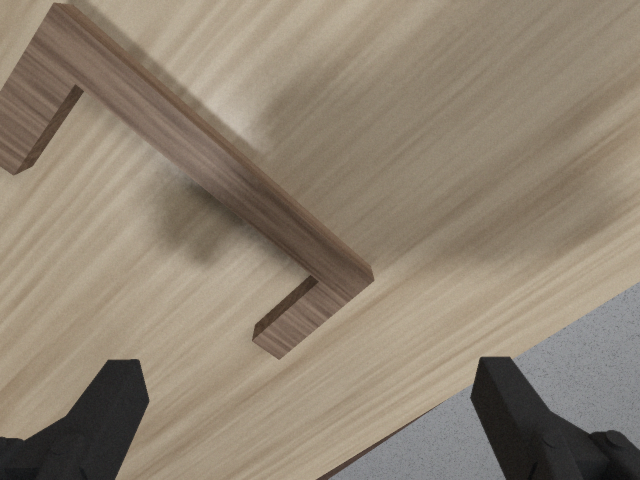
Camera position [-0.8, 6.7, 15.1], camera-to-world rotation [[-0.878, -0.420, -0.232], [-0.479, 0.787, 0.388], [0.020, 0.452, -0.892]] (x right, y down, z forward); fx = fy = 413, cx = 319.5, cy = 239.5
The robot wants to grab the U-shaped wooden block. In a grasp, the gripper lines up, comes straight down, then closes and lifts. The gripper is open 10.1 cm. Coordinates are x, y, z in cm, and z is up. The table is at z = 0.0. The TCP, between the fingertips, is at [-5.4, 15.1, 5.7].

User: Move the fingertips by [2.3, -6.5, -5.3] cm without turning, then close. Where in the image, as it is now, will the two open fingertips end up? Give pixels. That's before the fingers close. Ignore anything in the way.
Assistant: [193, 118] and [484, 120]

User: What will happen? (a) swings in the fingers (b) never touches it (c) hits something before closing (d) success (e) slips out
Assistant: c

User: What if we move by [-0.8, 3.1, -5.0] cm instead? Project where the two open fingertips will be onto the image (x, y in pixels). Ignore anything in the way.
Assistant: [181, 348] and [407, 346]
